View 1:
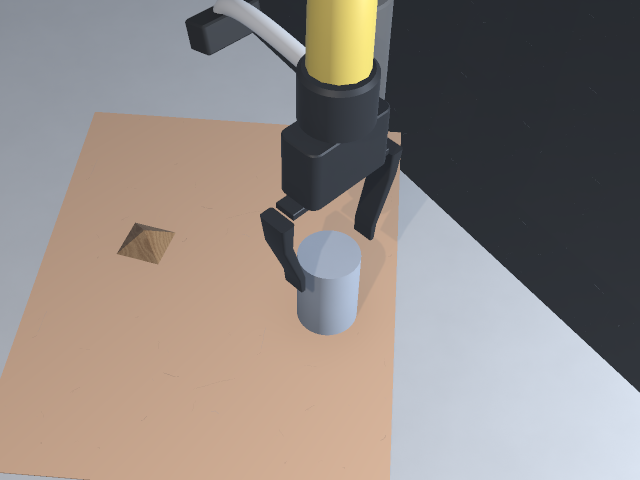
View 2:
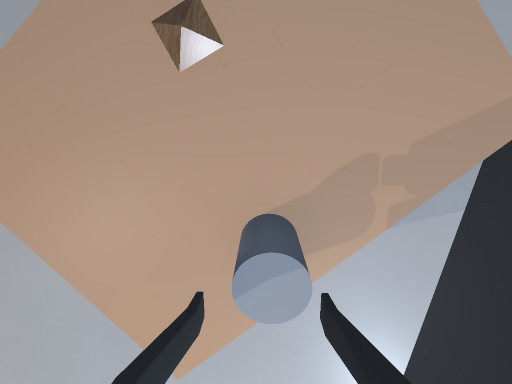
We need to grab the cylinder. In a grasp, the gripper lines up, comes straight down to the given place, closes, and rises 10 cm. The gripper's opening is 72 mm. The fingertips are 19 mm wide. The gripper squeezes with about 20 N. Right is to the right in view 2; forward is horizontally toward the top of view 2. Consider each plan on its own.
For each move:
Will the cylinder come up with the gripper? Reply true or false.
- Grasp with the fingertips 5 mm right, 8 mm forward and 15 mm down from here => true
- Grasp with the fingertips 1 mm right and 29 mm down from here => true
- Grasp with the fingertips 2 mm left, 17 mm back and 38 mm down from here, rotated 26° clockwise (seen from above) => false
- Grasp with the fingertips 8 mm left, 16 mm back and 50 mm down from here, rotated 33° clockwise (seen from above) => false
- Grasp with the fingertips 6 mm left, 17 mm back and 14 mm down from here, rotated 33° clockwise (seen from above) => false
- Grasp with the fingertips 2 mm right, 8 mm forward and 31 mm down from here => true
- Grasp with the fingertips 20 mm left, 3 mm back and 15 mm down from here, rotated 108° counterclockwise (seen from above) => false
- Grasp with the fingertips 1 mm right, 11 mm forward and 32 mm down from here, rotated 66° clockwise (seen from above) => true
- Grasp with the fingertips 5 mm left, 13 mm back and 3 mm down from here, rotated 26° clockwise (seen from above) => false
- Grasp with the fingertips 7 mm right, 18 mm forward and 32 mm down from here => true
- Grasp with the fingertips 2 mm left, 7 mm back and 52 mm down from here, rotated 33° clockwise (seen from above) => true
